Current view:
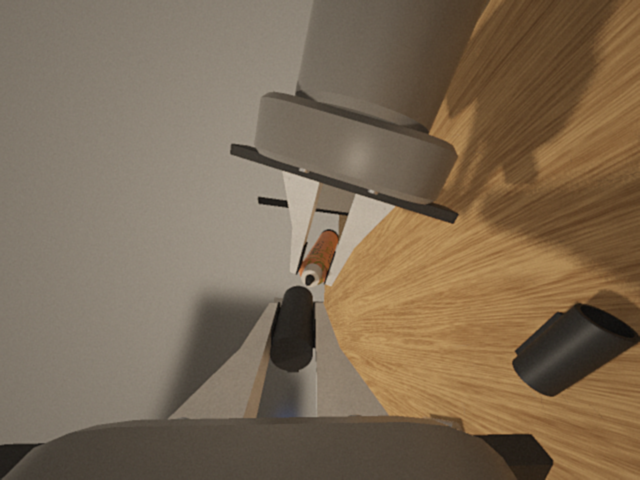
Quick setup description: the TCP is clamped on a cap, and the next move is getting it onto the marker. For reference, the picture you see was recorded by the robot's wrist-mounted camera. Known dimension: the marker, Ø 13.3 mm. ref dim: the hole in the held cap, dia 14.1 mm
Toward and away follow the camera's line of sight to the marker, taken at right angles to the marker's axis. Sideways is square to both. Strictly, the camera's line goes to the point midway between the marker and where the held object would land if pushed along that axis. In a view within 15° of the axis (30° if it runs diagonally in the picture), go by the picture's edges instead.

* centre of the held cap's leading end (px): [298, 298]
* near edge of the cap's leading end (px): [304, 286]
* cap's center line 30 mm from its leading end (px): [293, 336]
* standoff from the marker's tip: 12.9 mm
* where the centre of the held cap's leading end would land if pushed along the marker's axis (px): [303, 287]
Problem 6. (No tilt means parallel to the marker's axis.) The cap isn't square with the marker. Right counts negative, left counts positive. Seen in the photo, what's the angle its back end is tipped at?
-11°
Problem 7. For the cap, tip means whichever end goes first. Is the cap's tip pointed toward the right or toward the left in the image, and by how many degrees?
Toward the left, 11°
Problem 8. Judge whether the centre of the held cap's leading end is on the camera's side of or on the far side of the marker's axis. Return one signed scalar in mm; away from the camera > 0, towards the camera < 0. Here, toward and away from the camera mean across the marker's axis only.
4.1
